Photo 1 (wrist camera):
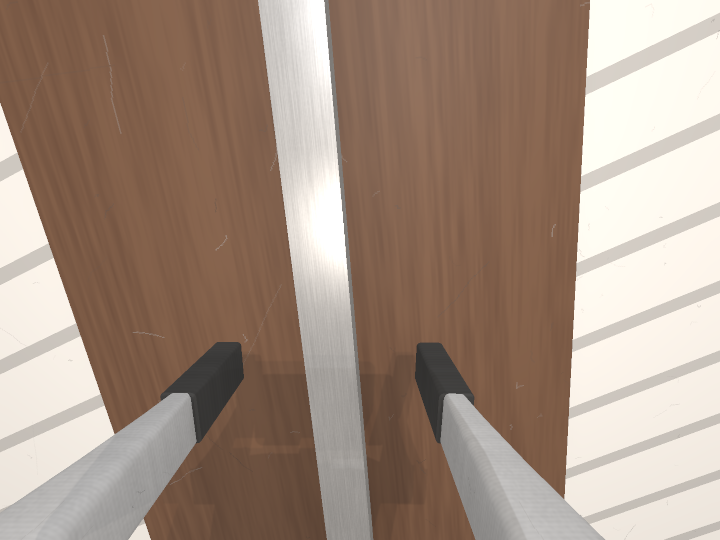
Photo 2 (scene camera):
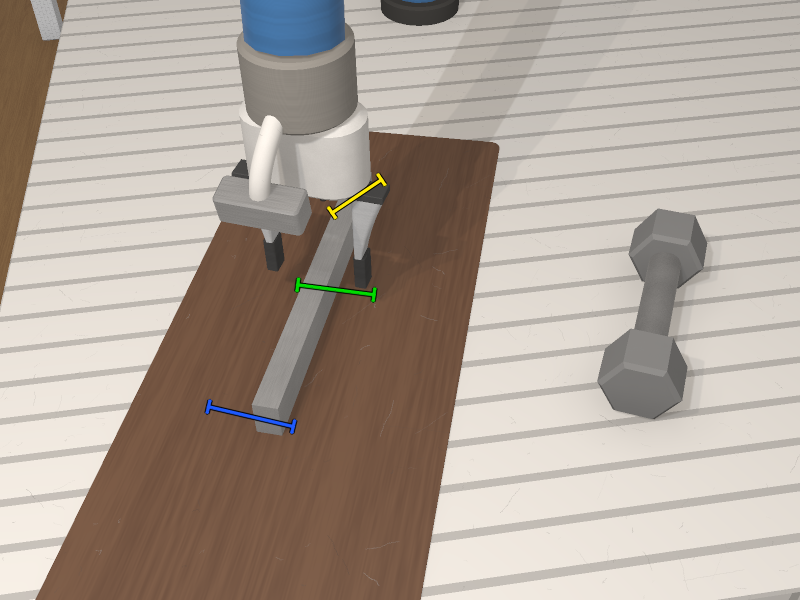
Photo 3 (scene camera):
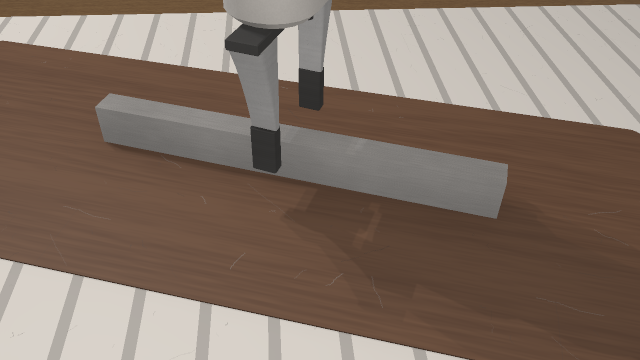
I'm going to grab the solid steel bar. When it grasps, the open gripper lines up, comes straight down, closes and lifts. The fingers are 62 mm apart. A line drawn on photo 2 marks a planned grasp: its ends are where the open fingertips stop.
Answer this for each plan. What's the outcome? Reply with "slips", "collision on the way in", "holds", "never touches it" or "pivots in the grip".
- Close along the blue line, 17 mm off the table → pivots in the grip
